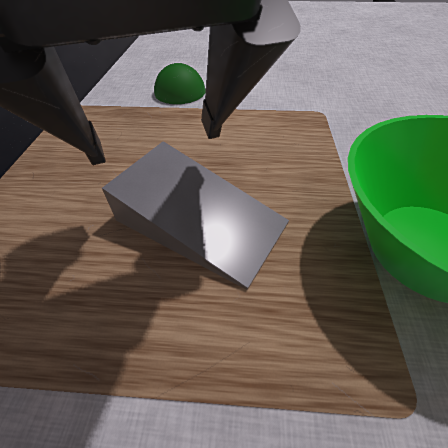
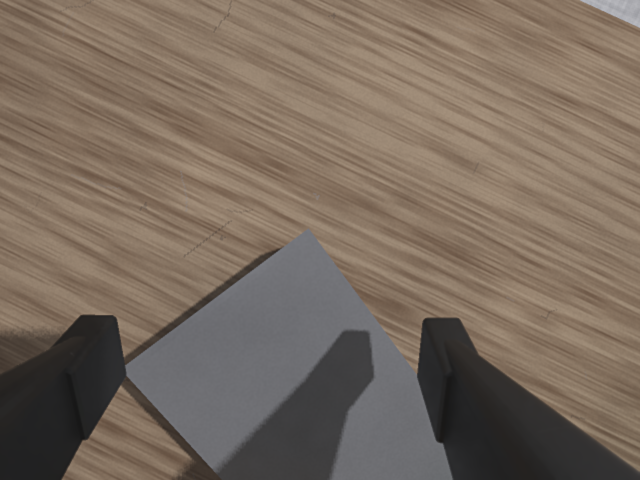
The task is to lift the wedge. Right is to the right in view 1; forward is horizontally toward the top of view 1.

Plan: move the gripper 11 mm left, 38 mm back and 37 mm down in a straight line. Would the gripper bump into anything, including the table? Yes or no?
Yes
